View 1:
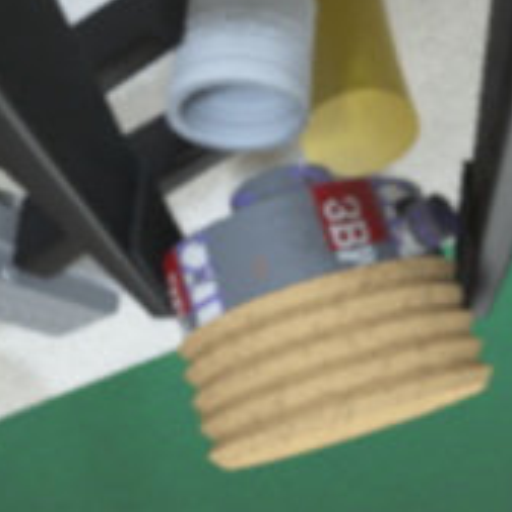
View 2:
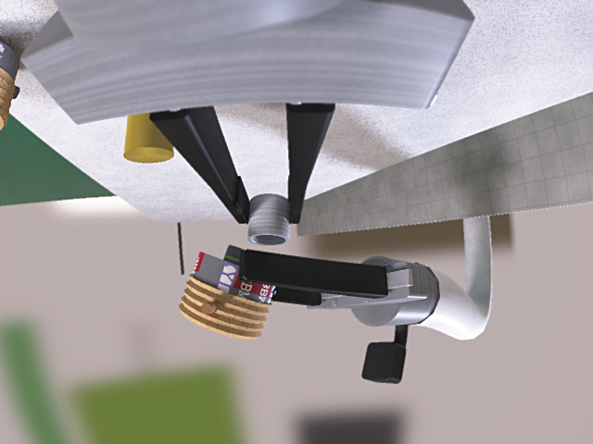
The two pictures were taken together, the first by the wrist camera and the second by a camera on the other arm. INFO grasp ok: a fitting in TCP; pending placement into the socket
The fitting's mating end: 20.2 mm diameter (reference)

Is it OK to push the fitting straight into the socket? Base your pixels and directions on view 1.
No. Tilt the fitting's rear end 19.3 deg left and 6.4 deg toward the camera, pivoting on its leading end. Move the fitting 8.6 mm left and 11.6 mm toward the camera. Then slide it straight in.
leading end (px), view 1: (279, 185)
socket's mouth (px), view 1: (237, 116)
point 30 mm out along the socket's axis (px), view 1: (224, 272)
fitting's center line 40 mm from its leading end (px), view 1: (343, 389)
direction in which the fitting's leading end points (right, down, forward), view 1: [-0.31, -0.94, 0.16]
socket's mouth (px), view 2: (268, 240)
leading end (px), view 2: (244, 250)
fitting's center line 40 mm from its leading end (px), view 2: (222, 312)
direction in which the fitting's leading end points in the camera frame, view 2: [0.32, -0.93, 0.20]
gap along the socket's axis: 7.4 mm
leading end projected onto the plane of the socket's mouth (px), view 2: (244, 238)
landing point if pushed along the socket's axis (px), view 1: (281, 150)
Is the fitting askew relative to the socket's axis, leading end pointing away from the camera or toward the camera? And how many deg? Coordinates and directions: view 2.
toward, 11.0 deg
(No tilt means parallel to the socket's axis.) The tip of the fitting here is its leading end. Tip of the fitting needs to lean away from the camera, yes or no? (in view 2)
Yes
